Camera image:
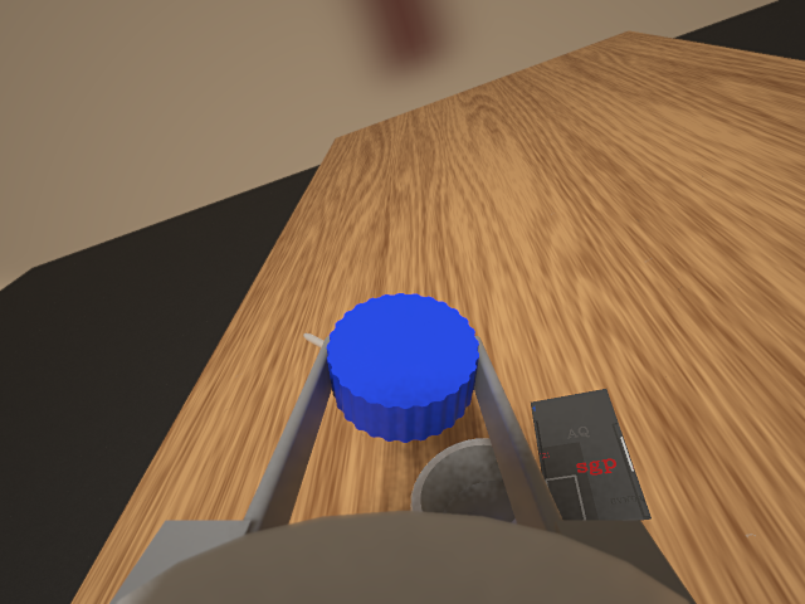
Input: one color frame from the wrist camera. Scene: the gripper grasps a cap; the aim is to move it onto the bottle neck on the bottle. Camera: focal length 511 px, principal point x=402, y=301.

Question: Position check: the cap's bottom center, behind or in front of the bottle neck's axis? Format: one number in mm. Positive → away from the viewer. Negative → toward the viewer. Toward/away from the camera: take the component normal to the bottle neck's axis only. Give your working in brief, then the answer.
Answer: Bottom at x=403, y=379, bottle neck at x=473, y=488
Gap along the axis ≈ 29.4 mm
Pushed straight on, it lands at x=430, y=441
Its miss has a component of 60.5 px away from the viewer
Scale that way ≈ 2.31 px/mm
Offset = 60.5 / 2.31 = 26.2 mm
So: 26.2

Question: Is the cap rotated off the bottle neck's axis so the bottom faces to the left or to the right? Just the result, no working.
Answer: left

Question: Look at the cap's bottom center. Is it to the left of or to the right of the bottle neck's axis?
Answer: left

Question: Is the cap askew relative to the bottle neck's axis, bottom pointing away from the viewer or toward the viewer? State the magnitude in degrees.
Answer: away, 18°

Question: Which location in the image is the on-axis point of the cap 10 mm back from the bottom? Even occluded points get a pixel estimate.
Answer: x=403, y=360

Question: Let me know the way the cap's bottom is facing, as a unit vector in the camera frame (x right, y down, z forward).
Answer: [0.00, 0.72, 0.69]

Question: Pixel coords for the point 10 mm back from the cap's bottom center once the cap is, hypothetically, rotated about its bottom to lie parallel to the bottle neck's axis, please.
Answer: x=392, y=356

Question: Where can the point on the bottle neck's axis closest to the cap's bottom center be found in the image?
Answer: x=445, y=422
